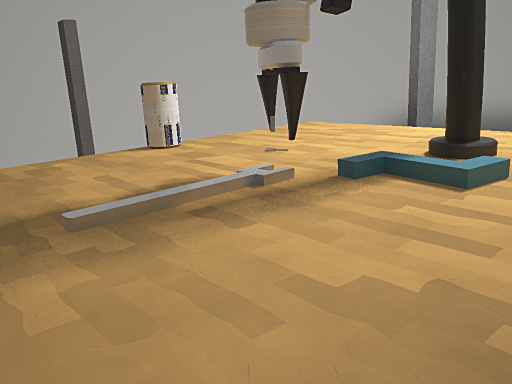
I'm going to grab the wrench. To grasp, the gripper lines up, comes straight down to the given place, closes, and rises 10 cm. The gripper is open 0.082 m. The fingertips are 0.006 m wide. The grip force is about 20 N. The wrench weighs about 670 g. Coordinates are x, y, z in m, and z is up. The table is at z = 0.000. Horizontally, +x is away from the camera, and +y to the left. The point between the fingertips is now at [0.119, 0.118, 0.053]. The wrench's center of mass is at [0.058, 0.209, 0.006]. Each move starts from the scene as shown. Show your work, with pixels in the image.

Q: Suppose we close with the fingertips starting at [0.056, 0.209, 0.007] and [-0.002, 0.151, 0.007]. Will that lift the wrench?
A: Open fingertips: [201, 189] and [255, 201]
Their height above the table: 0.007 m
Way in: a finger hits the wrench at [198, 185].
Answer: No

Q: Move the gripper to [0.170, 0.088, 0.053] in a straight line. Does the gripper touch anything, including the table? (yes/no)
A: Path of the gripper's tip: [281, 135] to [302, 129]
Height above the table: 0.053 m to 0.053 m
Nothing is in the way.
Answer: no

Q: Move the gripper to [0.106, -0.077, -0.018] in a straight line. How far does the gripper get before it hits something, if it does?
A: Path of the gripper's tip: [281, 135] to [447, 188]
Height above the table: 0.053 m to -0.018 m
After 0.125 m, a finger hits the Z-shaped part at [368, 153].
Answer: About 0.125 m
